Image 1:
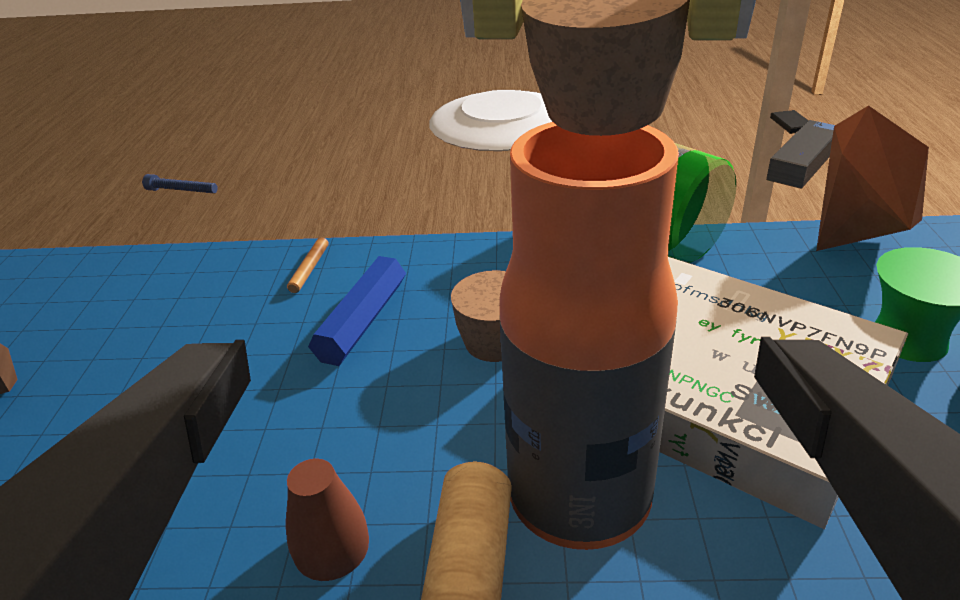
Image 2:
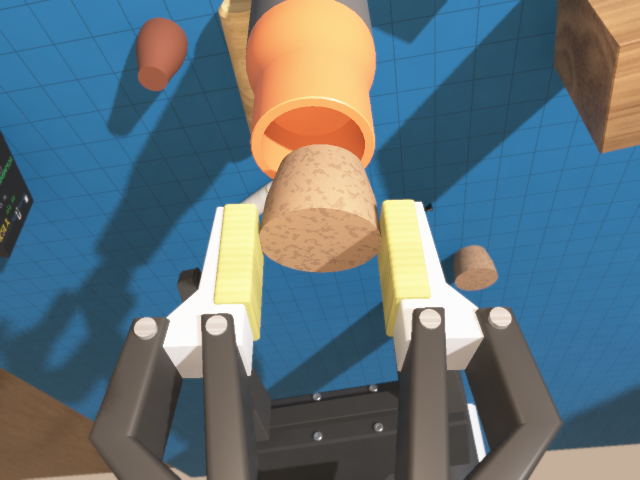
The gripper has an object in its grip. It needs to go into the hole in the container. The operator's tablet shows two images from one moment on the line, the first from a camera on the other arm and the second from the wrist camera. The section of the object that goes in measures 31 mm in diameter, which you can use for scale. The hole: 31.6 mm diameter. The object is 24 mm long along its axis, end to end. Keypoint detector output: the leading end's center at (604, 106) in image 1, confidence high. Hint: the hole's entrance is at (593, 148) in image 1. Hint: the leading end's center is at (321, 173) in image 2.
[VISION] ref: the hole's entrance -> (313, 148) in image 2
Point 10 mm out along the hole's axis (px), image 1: (594, 106)
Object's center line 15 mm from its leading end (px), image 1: (604, 39)
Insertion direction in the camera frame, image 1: [0.05, 0.81, 0.59]
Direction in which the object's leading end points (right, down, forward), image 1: [0.11, 0.75, 0.65]
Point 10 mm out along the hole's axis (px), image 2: (313, 172)
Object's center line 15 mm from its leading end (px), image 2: (320, 216)
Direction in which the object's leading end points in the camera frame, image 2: [0.01, -0.85, 0.53]
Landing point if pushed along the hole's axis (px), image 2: (320, 149)
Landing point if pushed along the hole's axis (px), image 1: (602, 150)
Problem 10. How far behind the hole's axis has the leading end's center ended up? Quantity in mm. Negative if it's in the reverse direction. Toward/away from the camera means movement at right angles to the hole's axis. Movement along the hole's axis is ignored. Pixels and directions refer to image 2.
0.6
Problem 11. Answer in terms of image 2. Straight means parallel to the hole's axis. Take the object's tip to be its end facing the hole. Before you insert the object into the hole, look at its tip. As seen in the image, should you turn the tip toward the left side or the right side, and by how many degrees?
The left side, 3 degrees
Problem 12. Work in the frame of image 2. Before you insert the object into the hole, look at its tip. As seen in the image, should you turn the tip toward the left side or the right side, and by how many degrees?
The left side, 3 degrees
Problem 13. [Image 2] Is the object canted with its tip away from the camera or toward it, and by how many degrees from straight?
Tip toward the camera, 5°
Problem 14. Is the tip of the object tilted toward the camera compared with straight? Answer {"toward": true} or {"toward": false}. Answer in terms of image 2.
{"toward": true}
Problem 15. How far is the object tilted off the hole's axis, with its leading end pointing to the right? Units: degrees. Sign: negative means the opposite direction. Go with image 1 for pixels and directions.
3
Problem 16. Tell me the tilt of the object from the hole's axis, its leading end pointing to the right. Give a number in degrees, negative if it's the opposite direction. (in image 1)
3
